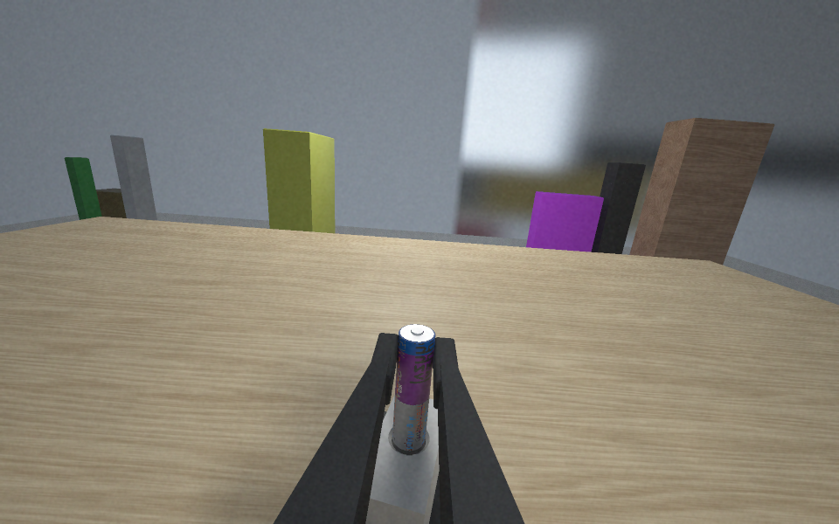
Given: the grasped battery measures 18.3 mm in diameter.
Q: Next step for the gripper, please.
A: It's lined up and straight, so push it straight in.
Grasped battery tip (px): (408, 437)
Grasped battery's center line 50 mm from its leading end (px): (415, 359)
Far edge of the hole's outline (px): (410, 424)
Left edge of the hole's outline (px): (391, 435)
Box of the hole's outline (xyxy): [391, 423, 425, 452]
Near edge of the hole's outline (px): (407, 452)
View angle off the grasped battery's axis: 44°
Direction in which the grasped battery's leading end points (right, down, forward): [-0.07, 0.95, 0.30]
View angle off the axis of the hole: 44°
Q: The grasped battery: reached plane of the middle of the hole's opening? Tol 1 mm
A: Yes
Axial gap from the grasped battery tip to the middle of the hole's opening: 0.2 mm
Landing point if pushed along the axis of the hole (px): (408, 437)
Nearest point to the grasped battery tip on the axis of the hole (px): (409, 437)
